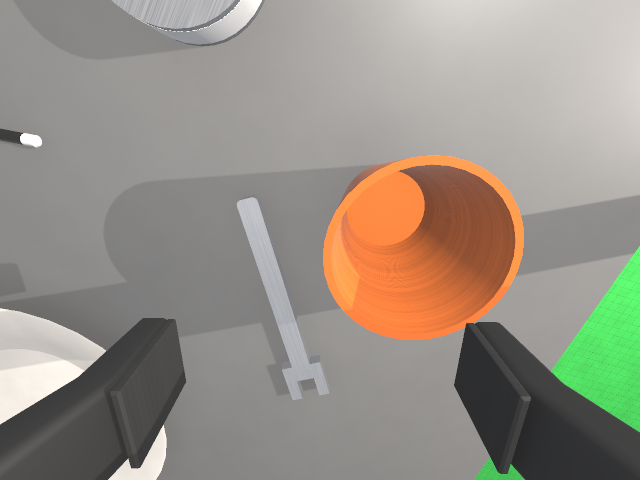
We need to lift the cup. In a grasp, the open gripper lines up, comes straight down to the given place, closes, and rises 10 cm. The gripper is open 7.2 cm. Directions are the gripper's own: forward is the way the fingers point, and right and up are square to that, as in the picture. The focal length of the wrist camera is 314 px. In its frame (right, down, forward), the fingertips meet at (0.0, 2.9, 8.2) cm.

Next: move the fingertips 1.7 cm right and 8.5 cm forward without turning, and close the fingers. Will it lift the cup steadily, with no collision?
Yes
